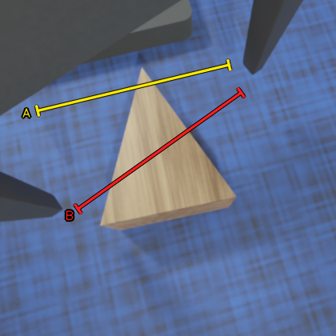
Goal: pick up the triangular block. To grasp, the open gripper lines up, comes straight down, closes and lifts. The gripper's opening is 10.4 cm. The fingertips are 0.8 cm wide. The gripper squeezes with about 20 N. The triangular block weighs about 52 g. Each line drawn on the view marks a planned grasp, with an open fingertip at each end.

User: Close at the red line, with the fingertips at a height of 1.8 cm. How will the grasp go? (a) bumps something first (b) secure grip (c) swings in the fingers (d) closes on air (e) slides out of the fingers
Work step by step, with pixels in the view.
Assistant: Open fingertips: (77, 208) and (241, 92)
Way in: clear.
The fingers overlap it by 2.3 cm from their tips.
Width at the pads: 3.5 cm
Once gripped, the pads press on it about 25° from head-on.
Weight: about 52 g
Center of mass: (163, 169), 1.0 cm horizontally from the middle of where it's gripped
The pads can hold that.
Answer: b
